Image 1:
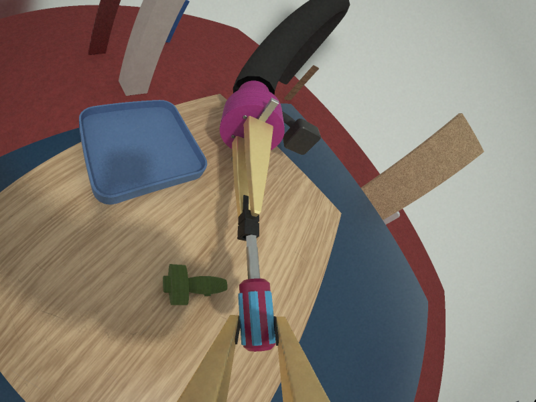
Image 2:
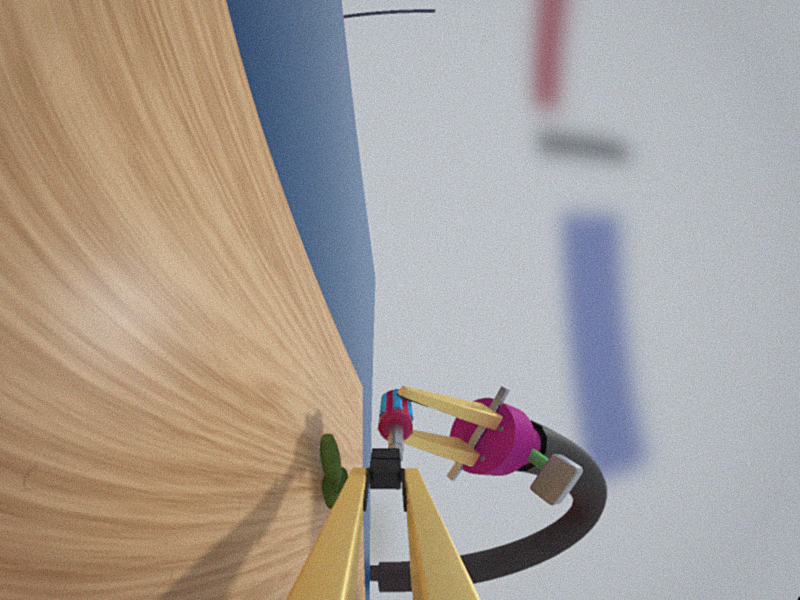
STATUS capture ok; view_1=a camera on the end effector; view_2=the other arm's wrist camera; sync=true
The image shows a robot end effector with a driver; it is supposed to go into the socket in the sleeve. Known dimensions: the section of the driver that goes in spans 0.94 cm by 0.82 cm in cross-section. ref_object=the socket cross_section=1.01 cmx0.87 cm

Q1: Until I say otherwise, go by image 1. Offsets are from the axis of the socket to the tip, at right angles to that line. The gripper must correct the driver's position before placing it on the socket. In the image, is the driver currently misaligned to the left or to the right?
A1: To the right
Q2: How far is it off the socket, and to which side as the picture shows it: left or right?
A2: 2.6 mm to the right
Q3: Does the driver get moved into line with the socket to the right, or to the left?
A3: left
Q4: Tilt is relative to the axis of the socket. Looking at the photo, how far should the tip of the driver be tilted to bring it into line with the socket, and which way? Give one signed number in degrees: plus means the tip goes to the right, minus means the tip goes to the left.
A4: 4°
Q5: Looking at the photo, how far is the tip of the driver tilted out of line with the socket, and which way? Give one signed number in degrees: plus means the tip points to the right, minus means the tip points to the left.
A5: -4°
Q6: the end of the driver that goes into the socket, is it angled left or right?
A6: left
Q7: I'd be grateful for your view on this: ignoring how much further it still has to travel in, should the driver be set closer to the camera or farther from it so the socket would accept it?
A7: farther
